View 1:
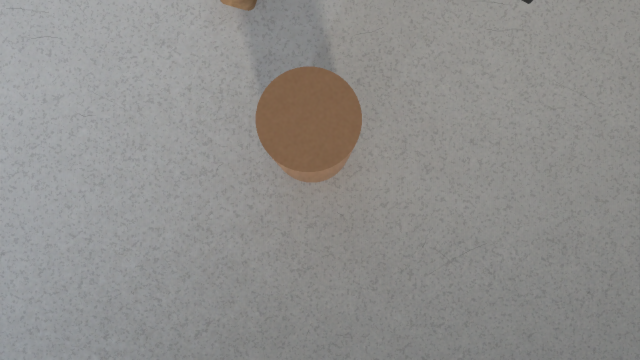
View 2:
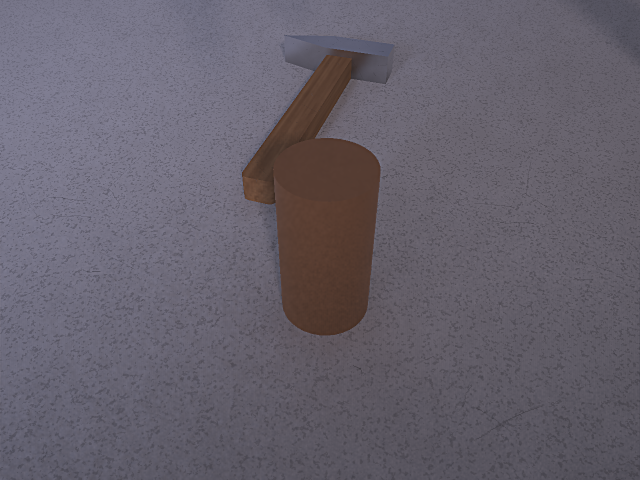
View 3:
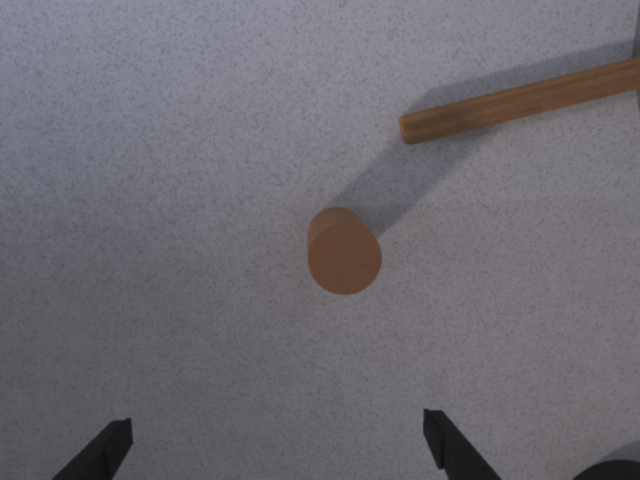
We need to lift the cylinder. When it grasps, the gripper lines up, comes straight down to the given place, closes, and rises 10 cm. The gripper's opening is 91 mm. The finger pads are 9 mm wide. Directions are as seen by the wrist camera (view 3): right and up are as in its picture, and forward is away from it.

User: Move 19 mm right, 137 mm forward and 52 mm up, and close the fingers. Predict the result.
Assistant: It's held firmly, and lifts cleanly.

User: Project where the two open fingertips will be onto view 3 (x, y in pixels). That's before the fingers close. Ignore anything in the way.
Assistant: (250, 252) and (410, 248)

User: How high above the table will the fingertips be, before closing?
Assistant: 48 mm

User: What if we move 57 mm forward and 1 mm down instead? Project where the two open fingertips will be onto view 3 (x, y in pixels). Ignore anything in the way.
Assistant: (179, 383) and (397, 377)

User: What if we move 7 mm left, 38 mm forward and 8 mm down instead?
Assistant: (149, 415) and (386, 407)

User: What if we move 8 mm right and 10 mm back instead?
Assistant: (148, 442) and (457, 432)
